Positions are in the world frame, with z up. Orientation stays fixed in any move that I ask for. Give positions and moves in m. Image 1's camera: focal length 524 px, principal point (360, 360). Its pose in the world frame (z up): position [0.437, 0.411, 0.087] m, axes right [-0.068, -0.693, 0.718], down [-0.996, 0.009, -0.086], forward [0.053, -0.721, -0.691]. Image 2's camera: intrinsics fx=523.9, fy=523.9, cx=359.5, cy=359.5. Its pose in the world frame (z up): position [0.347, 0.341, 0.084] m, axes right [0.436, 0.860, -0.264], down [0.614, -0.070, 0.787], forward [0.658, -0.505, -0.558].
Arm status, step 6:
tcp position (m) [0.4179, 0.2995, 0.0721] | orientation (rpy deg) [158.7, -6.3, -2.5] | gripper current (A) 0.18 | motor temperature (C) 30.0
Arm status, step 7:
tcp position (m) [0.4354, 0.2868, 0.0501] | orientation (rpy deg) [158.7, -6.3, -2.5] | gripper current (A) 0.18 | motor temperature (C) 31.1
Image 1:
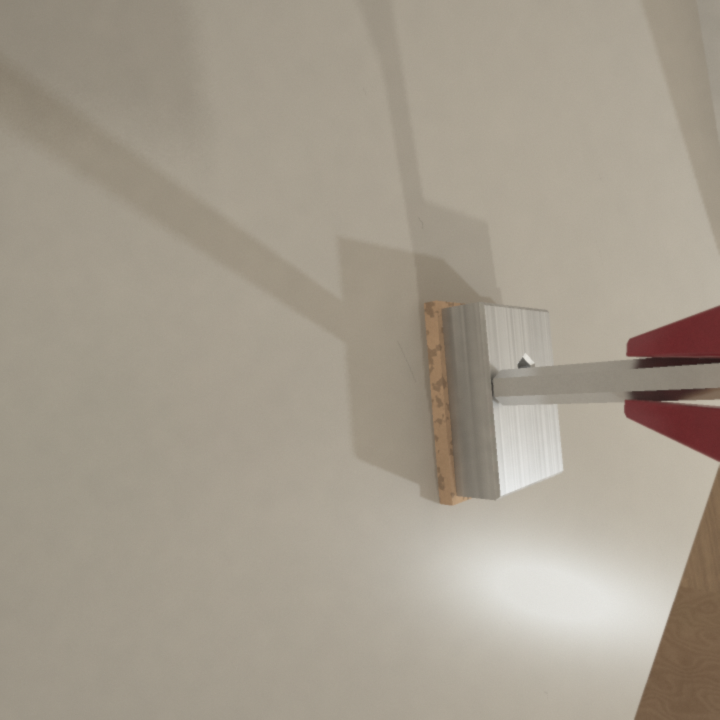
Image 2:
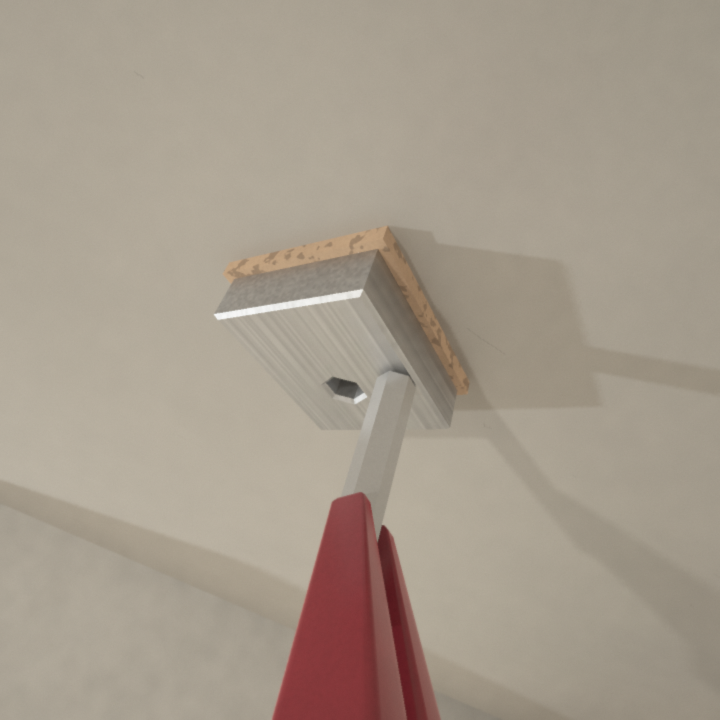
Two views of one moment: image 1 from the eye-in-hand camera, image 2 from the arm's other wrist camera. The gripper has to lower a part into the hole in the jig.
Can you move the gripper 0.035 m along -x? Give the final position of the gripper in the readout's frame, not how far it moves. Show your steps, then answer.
Now at [0.4354, 0.2868, 0.0501]
Move by [-0.0350, 0.0000, 0.0000]
x: 0.4354 - 0.0350 = 0.4004
y: 0.2868 + 0.0000 = 0.2868
z: 0.0501 + 0.0000 = 0.0501
So: [0.4004, 0.2868, 0.0501]
